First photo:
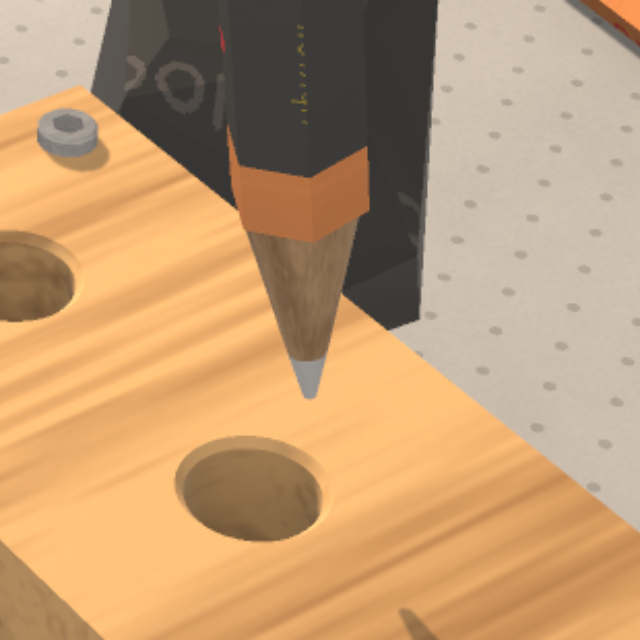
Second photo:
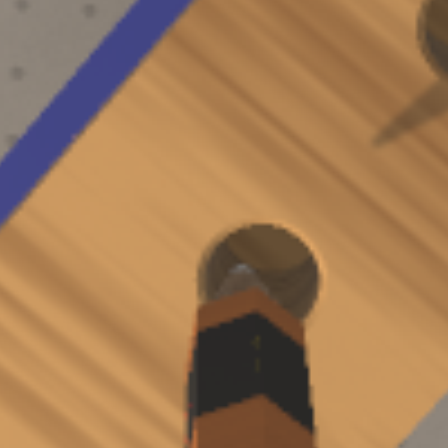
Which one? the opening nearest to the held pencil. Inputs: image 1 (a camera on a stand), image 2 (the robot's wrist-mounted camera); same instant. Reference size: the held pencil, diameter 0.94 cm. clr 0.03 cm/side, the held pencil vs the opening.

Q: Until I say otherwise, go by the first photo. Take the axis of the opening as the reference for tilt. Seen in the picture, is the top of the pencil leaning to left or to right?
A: left
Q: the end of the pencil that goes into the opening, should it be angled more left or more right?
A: left
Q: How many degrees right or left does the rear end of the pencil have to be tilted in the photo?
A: 9° right.
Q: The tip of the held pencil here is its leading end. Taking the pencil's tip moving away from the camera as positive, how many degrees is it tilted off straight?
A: 3°
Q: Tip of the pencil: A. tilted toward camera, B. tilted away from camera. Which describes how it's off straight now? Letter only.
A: B
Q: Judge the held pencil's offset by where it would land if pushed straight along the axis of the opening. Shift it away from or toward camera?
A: Toward
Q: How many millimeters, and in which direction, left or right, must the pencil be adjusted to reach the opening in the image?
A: 2.9 mm, left
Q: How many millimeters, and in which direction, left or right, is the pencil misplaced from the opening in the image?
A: 2.9 mm, right
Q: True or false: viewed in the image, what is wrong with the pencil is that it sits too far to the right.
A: True
